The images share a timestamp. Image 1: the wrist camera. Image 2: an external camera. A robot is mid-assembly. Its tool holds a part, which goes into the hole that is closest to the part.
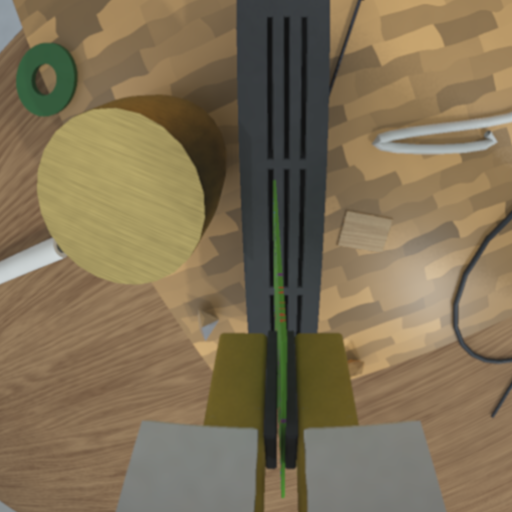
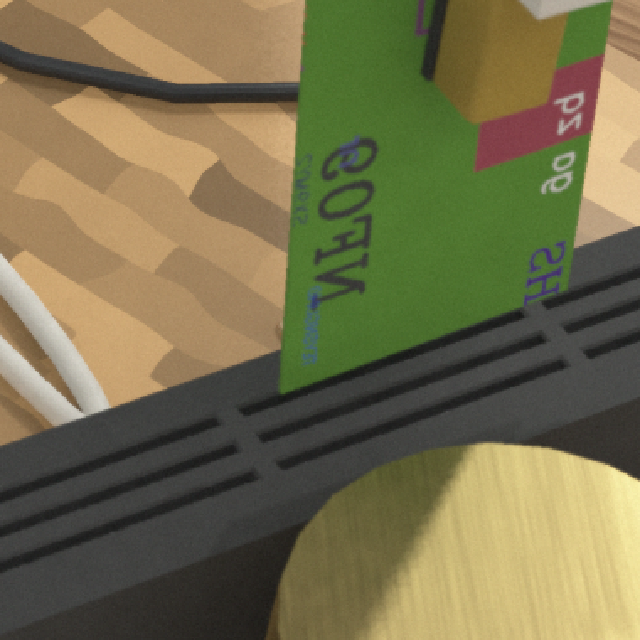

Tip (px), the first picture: (275, 247)
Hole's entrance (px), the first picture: (271, 232)
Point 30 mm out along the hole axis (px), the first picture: (268, 268)
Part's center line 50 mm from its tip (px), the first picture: (278, 330)
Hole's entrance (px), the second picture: (425, 411)
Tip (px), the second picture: (425, 340)
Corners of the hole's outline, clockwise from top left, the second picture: (278, 459), (559, 357), (566, 365), (284, 468)
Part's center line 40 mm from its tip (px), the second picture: (447, 153)
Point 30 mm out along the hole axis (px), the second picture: (446, 282)
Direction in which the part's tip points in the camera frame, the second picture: [-0.02, 0.75, 0.67]
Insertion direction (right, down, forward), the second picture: [-0.05, 0.73, 0.68]
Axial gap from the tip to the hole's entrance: 15.5 mm
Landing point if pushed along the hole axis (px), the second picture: (414, 405)
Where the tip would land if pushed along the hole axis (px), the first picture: (275, 230)
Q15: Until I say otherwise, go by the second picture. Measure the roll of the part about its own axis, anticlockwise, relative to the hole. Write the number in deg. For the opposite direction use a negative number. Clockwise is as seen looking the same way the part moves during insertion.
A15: 0
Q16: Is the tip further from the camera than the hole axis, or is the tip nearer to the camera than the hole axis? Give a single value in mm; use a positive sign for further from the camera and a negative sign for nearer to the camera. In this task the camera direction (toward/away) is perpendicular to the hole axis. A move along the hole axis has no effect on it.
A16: +1.0
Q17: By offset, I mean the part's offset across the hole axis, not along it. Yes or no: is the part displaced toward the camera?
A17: No
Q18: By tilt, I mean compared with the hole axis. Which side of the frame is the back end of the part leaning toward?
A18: Left
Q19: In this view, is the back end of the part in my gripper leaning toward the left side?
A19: Yes
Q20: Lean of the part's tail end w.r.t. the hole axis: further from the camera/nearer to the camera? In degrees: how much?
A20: Further, 1 degree
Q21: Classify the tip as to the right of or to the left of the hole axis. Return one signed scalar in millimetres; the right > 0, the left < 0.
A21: -1.8
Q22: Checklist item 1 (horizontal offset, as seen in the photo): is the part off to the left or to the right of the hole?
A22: Left
